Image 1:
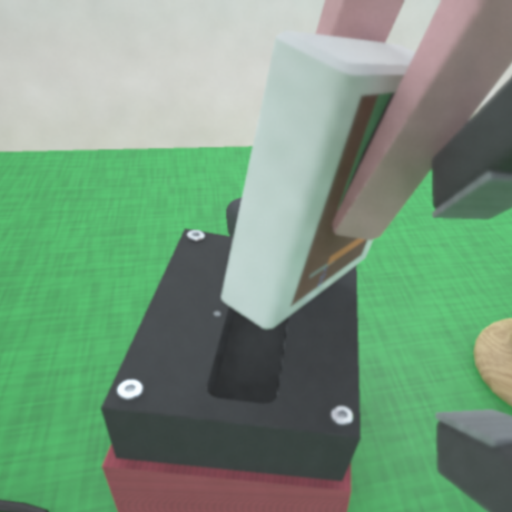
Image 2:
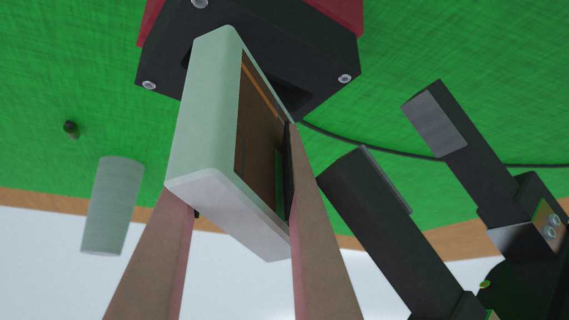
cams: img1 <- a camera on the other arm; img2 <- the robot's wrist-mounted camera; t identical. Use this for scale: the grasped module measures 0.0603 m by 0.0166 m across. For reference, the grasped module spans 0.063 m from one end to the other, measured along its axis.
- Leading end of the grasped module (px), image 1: (303,277)
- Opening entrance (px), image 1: (257,320)
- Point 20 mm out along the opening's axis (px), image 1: (261,270)
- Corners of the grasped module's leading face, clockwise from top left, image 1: (224,302), (329,239), (361,258), (266,329)
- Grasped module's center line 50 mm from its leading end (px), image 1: (359,112)
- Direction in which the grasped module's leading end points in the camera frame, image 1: [-0.33, 0.72, 0.61]
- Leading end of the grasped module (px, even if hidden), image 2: (251,88)
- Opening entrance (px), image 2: (250,81)
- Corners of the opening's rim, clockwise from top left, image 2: (196,38), (316,95), (292,114), (177,66)
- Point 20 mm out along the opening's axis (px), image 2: (249,117)
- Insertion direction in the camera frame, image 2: [-0.01, -0.88, 0.47]
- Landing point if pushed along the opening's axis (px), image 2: (252,60)
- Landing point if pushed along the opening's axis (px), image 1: (296,312)
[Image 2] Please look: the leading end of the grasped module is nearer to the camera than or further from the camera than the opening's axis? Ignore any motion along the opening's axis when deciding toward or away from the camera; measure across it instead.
Nearer
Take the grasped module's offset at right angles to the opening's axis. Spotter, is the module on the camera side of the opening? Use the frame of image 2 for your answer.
Yes
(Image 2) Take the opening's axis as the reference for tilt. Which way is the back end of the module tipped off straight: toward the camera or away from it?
The back end is tipped toward the camera.
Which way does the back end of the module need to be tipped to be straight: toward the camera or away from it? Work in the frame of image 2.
The back end needs to be tipped away from the camera.
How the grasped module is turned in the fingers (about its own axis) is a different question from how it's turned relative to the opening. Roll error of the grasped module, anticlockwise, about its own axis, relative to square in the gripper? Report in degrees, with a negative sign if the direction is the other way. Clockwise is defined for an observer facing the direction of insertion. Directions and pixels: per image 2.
+31
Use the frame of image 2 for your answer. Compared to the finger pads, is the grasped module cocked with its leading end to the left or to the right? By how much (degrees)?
0°
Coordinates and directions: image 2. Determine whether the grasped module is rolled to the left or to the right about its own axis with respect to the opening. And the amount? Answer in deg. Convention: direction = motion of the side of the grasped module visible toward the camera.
Right, 30°
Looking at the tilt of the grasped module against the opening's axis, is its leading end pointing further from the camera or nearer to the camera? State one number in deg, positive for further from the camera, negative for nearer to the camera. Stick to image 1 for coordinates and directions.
-5
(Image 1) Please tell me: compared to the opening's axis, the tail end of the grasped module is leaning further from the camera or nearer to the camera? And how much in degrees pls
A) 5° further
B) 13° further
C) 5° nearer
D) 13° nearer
A
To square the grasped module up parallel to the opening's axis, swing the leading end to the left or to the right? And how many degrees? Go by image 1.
Right, 8°
